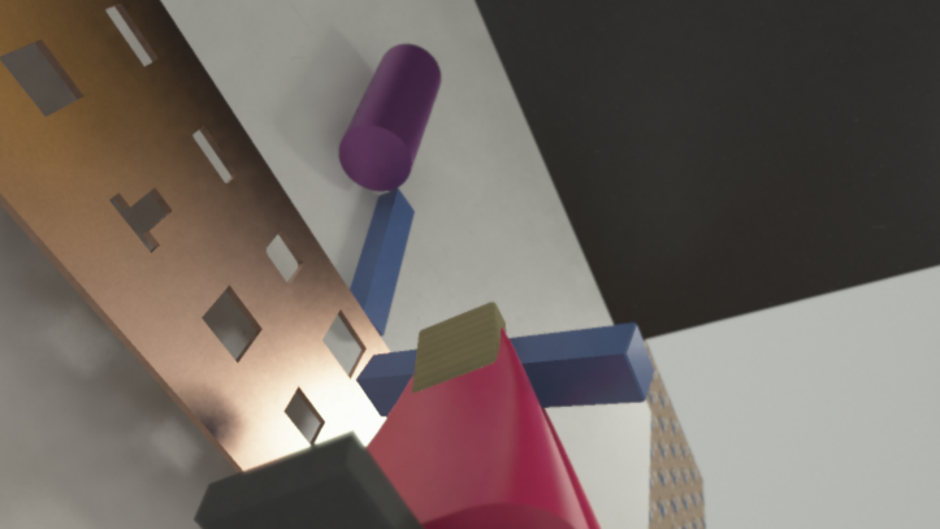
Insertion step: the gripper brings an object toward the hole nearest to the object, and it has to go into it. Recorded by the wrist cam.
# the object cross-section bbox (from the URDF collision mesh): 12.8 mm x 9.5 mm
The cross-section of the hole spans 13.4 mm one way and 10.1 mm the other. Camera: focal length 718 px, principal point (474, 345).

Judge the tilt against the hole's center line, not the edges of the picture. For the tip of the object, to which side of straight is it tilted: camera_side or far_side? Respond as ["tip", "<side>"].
["tip", "far_side"]
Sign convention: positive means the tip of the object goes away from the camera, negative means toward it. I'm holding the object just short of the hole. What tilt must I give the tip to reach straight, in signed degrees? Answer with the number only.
-9
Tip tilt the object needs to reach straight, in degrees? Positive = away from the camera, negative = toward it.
-9°
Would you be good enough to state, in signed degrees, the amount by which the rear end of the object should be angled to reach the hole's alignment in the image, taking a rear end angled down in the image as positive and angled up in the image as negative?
-8°
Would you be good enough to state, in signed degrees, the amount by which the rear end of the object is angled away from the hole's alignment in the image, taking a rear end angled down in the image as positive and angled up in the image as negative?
+8°
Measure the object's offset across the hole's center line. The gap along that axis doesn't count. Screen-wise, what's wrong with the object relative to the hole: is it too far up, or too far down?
It's too far up on the screen.
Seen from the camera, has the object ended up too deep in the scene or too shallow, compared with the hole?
Too deep
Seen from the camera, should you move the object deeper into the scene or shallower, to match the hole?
Shallower
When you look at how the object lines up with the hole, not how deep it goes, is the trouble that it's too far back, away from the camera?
Yes
